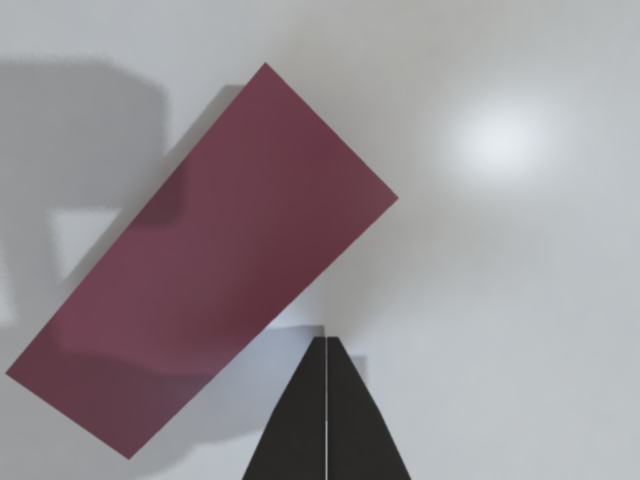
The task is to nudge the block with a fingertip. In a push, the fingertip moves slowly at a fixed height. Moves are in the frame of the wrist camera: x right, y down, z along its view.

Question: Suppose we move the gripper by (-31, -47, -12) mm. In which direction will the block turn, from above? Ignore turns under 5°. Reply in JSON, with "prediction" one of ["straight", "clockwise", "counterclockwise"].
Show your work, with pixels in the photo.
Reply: The push goes from (326, 356) to (223, 213).
In the photo, it goes mostly up.
The center of mass is at (205, 272). Projected to the push's height, it's at (213, 264).
The push's line passes right of the center of mass.
Pushing up, right of the center of mass, turns it counterclockwise.
Answer: {"prediction": "counterclockwise"}

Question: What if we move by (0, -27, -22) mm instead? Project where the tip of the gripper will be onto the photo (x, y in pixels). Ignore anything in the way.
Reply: (327, 282)
